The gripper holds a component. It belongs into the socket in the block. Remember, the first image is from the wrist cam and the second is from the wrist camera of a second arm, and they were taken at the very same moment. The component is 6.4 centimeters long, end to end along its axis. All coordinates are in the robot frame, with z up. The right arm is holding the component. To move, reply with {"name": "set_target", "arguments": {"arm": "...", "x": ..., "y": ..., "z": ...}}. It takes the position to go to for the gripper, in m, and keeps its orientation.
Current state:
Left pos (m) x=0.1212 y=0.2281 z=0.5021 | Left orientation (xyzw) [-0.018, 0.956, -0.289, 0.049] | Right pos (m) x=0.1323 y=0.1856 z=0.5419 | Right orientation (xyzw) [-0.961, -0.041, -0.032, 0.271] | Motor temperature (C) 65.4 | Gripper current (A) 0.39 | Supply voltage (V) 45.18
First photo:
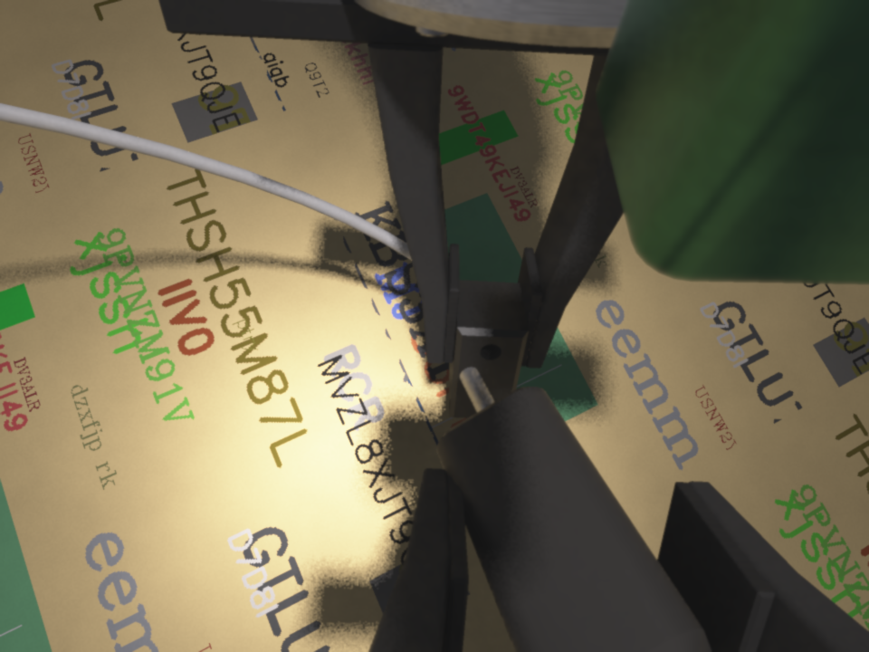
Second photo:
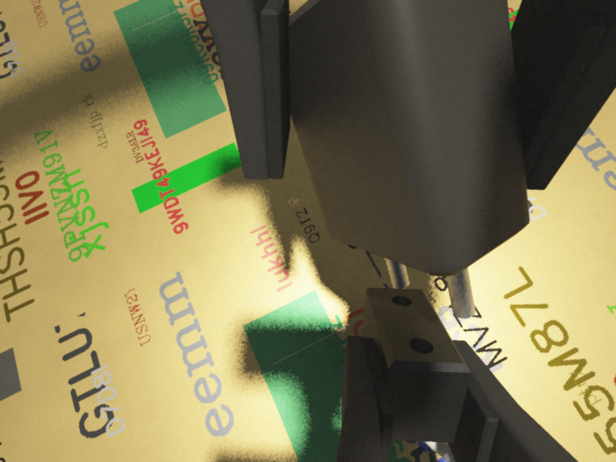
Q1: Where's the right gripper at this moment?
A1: x=0.1323 y=0.1856 z=0.5419

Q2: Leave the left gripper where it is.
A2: {"name": "set_target", "arguments": {"arm": "left", "x": 0.1212, "y": 0.2281, "z": 0.5021}}
